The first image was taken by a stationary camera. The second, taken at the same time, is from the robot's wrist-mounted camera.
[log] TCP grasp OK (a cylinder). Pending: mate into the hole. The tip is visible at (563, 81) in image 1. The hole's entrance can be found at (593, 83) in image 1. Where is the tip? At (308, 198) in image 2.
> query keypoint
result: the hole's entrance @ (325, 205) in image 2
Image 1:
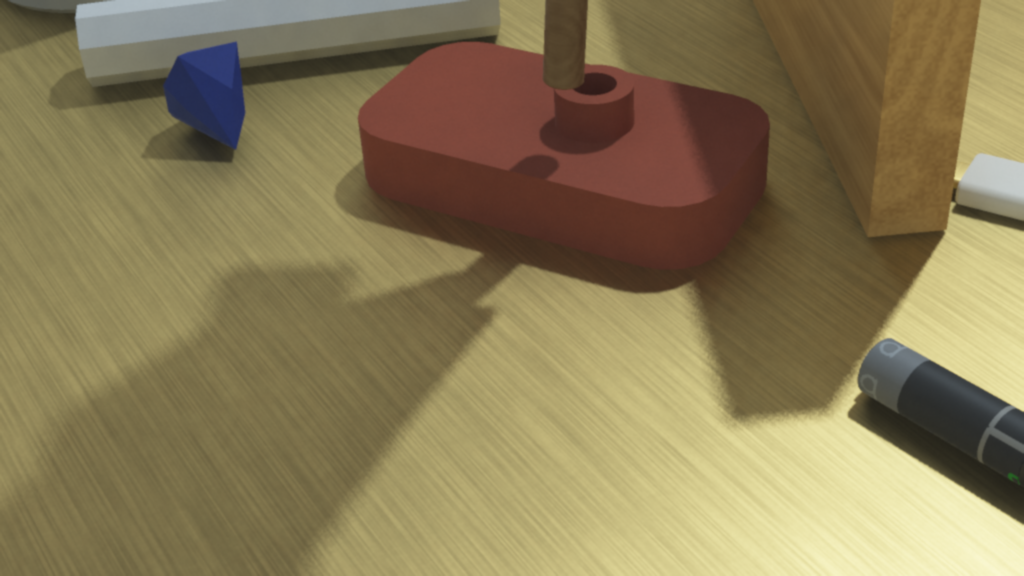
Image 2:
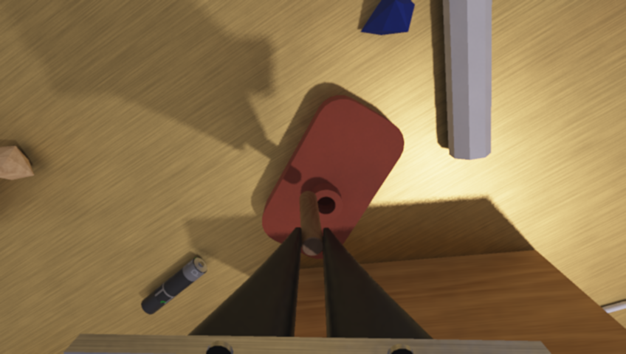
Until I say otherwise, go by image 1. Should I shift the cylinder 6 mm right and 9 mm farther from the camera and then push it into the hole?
No. Swing the cylinder's tail end 4° left, pivoting on its tip. Then make that move, and slide it straight in.
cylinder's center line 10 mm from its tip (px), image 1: (565, 34)
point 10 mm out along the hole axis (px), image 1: (592, 39)
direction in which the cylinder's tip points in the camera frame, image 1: [-0.02, 0.82, 0.57]
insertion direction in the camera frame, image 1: [0.05, 0.80, 0.60]
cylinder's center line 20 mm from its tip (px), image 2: (310, 220)
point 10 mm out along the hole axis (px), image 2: (327, 214)
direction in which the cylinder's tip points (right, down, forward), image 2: [-0.06, -0.41, 0.91]
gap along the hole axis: 6 mm
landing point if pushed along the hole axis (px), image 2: (307, 193)
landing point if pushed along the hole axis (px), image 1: (564, 107)
